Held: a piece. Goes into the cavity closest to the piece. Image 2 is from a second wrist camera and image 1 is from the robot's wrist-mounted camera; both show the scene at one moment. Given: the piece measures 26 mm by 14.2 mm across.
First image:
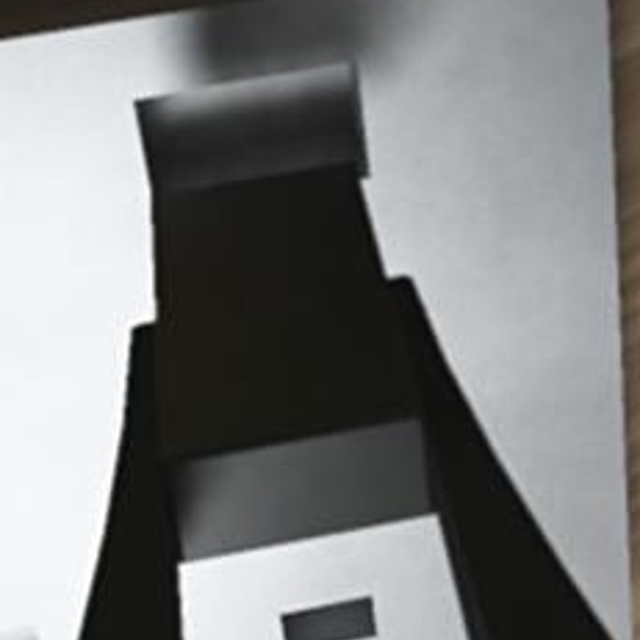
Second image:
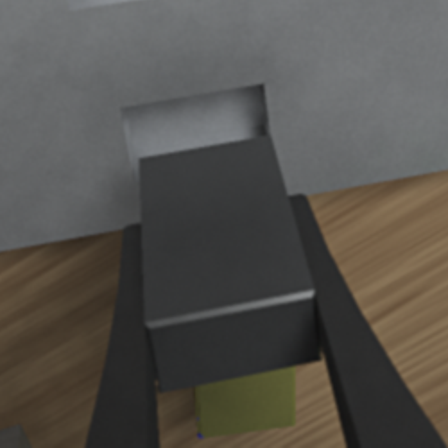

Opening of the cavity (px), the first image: (254, 139)
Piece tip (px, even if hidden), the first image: (259, 221)
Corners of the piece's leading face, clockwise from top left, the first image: (154, 196), (350, 162), (360, 245), (170, 279)
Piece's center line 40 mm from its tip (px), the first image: (296, 460)
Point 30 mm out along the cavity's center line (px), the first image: (277, 277)
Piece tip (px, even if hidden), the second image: (209, 174)
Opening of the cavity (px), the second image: (198, 133)
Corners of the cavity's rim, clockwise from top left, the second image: (120, 108), (264, 83), (273, 157), (134, 182)
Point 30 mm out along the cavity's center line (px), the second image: (211, 224)
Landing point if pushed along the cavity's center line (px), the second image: (202, 127)
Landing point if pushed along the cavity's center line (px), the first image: (248, 148)
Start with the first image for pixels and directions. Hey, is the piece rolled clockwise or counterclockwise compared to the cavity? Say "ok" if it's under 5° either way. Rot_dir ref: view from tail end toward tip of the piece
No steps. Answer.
ok
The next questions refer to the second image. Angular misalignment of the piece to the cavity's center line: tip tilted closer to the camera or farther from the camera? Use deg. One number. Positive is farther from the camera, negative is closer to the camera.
0.7
